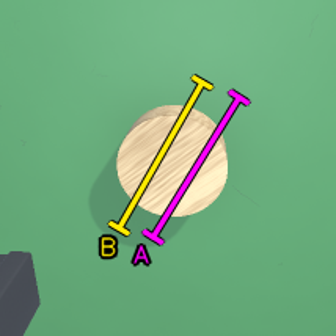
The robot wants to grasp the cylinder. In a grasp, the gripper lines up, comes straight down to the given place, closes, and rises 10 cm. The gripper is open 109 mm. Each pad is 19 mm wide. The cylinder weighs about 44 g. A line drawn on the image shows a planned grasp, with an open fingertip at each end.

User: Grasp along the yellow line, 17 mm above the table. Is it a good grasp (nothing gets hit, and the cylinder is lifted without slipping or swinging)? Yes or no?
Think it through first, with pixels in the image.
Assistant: Open fingertips: (119, 228) and (202, 82)
Way in: clear.
The fingers overlap it by 6 mm from their tips.
Width at the pads: 64 mm
Once gripped, the pads press on it head-on.
Weight: about 44 g
Center of mass: (173, 161), 9 mm horizontally from the middle of where it's gripped
The pads can hold that.
Answer: Yes
